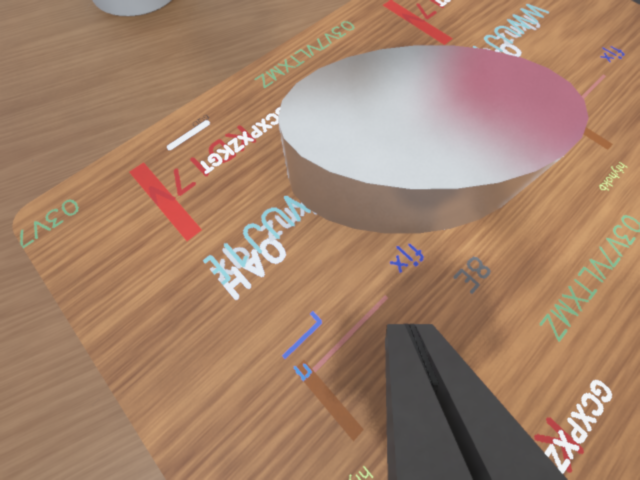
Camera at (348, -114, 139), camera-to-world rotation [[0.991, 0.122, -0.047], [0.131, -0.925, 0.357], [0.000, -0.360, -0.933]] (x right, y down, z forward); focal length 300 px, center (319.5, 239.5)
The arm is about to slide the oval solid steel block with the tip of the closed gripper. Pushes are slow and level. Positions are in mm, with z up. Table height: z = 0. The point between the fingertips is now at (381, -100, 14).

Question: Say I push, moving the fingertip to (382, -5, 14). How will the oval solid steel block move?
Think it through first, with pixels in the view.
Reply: The push goes from (407, 329) to (414, 138).
In the view, it goes mostly up.
The center of mass is at (417, 143). Projected to the push's height, it's at (412, 153).
The push's line passes through the center of mass.
Pushing up, through the center of mass, slides it with almost no turn.
Answer: It slides along with almost no turn.

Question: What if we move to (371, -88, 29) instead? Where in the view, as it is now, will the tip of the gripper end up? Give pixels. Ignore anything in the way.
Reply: (392, 290)

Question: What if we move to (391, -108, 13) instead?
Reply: (431, 353)

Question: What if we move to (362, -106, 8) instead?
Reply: (356, 338)

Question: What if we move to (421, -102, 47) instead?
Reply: (575, 347)

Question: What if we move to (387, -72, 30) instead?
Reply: (436, 253)
